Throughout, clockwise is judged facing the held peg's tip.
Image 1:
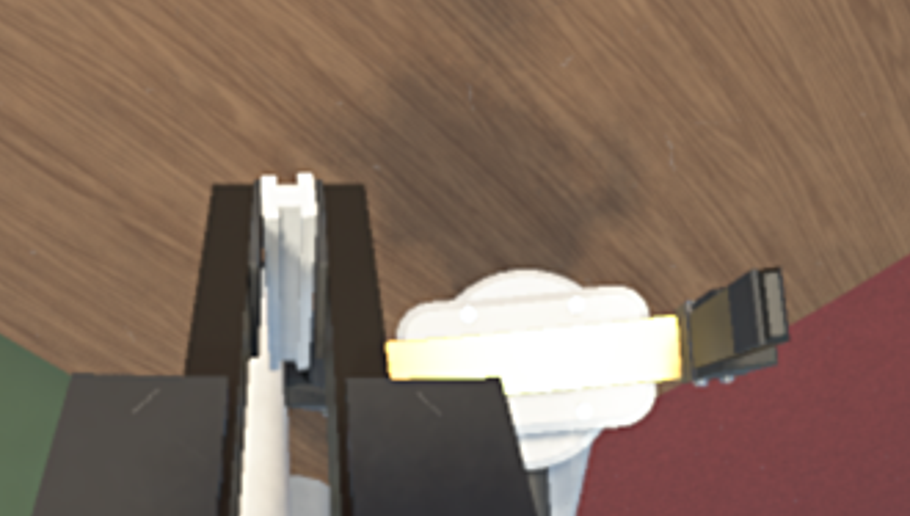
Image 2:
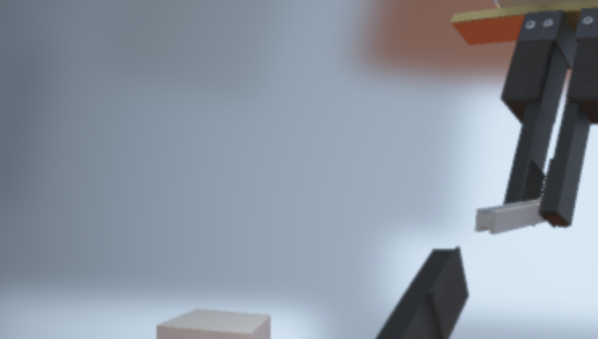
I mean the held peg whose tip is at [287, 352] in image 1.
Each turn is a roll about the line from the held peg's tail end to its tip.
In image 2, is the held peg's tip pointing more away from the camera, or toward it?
toward
